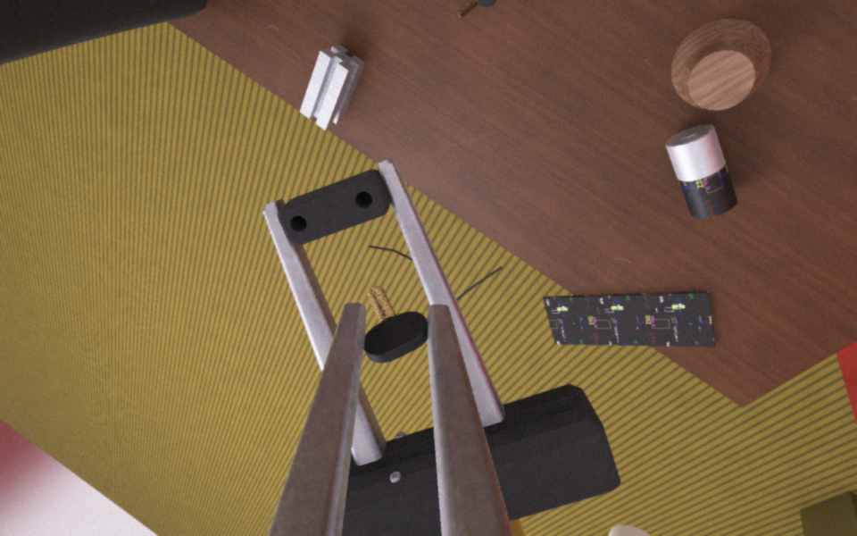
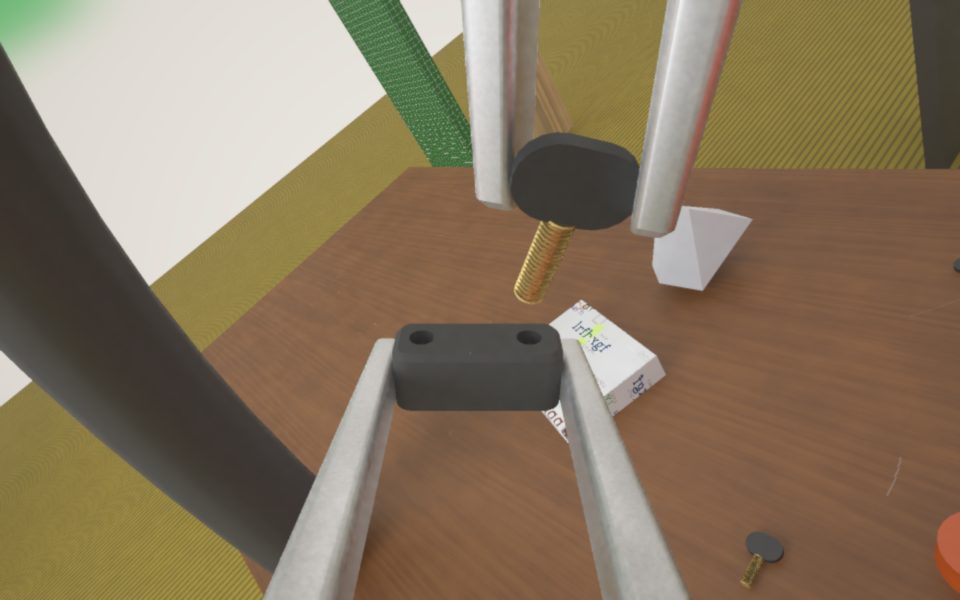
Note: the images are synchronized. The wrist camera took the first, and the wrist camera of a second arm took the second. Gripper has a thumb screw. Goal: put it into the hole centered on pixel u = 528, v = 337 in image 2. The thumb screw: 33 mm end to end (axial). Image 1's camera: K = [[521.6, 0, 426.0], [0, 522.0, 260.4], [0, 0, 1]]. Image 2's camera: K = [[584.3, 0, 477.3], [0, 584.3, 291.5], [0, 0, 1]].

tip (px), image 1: [375, 292]
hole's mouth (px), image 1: [363, 199]
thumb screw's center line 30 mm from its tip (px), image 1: [400, 345]
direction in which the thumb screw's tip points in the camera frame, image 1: [-0.32, -0.46, 0.83]
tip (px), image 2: [528, 293]
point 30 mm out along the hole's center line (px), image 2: [534, 226]
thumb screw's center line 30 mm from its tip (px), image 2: [586, 158]
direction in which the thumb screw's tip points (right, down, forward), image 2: [-0.23, 0.68, 0.70]
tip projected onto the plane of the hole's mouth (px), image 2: [522, 409]
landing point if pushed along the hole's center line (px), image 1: [381, 265]
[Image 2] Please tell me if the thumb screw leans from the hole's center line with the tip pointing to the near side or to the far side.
far side
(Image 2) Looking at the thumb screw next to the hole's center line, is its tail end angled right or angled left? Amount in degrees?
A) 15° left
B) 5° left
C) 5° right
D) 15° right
D
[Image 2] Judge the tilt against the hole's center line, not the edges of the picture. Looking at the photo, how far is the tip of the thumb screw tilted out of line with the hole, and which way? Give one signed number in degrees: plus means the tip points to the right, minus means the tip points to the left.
-15°
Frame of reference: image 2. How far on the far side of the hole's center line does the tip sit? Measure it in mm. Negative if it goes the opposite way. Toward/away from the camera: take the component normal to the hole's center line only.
-26.8
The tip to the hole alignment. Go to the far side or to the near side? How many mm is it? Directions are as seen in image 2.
far side, 26.8 mm
